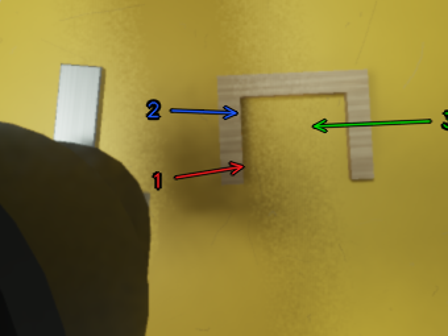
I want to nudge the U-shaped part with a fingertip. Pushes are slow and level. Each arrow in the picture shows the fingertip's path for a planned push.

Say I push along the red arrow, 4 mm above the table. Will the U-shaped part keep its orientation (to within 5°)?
No
